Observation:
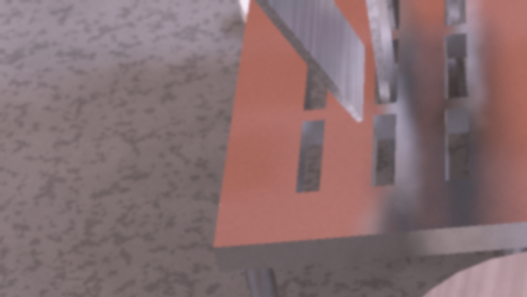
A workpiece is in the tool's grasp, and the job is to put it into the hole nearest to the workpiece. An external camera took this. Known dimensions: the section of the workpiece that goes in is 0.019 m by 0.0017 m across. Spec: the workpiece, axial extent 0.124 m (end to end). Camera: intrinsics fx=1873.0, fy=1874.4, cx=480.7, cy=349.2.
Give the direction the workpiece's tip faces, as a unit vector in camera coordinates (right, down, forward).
[0.48, 0.56, 0.67]
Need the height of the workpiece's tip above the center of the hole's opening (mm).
13.8 mm
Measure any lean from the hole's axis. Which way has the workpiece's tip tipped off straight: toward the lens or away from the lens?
Away from the lens, by 5.2°.
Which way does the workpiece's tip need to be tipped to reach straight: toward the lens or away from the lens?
Toward the lens, by 5.2°.
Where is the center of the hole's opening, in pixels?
[383, 149]
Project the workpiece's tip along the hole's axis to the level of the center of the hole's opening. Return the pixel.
[371, 150]
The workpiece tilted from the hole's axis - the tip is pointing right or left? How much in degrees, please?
Right, 24.8 degrees
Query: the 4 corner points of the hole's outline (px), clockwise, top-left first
[373, 115], [396, 113], [394, 184], [370, 186]
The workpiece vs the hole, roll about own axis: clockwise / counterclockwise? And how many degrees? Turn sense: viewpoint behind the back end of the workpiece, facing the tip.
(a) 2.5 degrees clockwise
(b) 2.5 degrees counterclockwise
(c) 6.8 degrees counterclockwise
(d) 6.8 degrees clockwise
a
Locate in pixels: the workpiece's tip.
[361, 83]
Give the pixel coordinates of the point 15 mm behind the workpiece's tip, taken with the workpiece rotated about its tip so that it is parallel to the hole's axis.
[349, 6]
